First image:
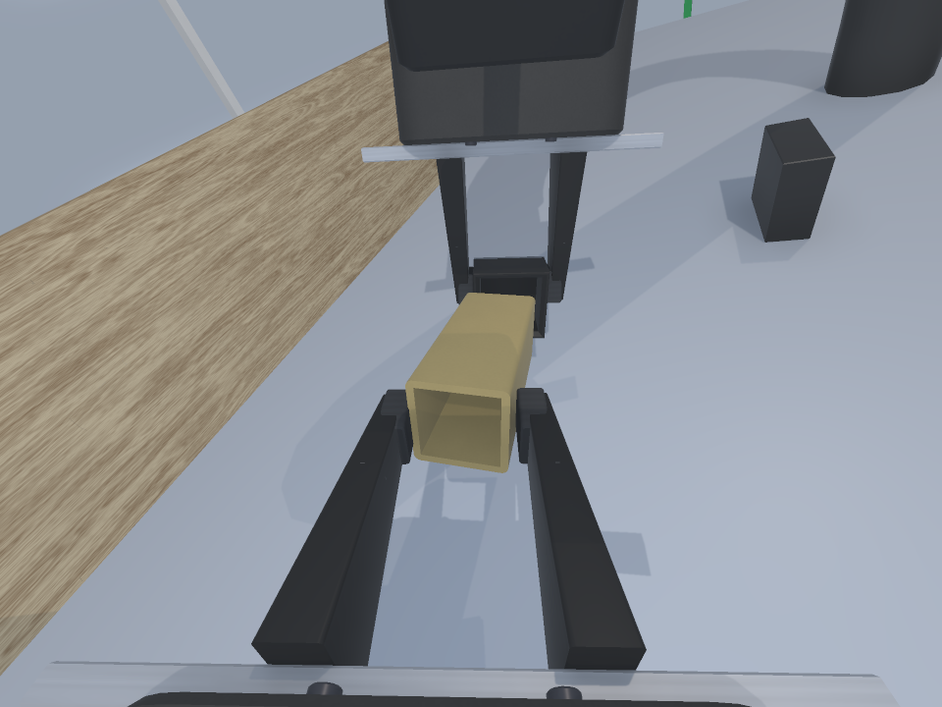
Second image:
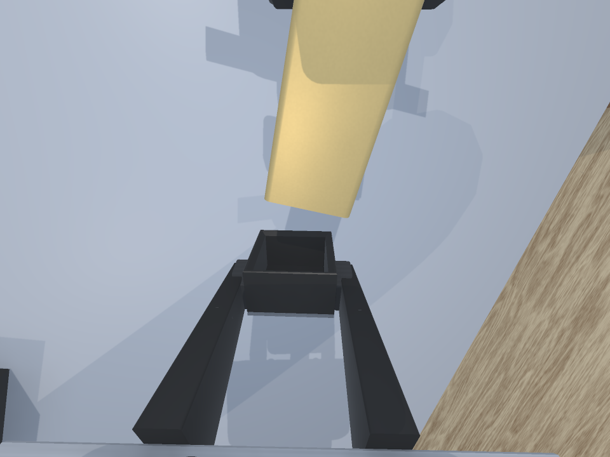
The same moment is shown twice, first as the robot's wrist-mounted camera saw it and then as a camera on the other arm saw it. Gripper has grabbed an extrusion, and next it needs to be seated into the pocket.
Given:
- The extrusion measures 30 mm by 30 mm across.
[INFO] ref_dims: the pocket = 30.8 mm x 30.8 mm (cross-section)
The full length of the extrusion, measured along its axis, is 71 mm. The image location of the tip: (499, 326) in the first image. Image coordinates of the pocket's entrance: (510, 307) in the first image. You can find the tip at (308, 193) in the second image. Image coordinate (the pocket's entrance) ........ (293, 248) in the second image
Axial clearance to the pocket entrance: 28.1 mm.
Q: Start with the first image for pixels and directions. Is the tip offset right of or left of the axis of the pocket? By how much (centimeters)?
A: left, 0.60 cm

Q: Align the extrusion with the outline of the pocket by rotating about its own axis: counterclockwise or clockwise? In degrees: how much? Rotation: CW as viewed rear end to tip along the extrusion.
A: 0 deg

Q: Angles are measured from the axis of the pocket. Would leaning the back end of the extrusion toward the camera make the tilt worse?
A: Yes

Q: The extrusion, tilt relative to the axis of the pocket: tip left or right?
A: right

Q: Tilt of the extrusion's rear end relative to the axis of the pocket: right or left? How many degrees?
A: left, 11 deg

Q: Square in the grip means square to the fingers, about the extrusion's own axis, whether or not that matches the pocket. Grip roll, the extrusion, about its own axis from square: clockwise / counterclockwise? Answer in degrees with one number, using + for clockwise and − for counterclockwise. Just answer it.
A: 0

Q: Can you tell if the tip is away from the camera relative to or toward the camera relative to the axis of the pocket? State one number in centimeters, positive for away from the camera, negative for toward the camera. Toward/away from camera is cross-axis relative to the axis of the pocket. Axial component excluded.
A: -0.58

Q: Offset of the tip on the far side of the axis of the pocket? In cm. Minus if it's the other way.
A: -0.58
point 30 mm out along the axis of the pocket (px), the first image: (514, 338)
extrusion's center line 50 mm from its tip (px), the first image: (474, 388)
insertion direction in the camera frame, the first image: [0.02, -0.55, 0.84]
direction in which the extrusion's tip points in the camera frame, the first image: [0.23, -0.48, 0.85]
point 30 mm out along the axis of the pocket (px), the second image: (292, 184)
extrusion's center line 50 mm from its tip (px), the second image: (346, 36)
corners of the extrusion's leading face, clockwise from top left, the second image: (275, 172), (342, 187), (350, 219), (263, 200)
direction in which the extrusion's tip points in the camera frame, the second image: [-0.21, 0.84, 0.50]
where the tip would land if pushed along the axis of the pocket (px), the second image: (307, 254)
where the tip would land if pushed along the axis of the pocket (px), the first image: (497, 298)

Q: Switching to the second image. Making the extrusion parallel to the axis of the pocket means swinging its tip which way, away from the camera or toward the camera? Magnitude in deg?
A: toward, 5 deg
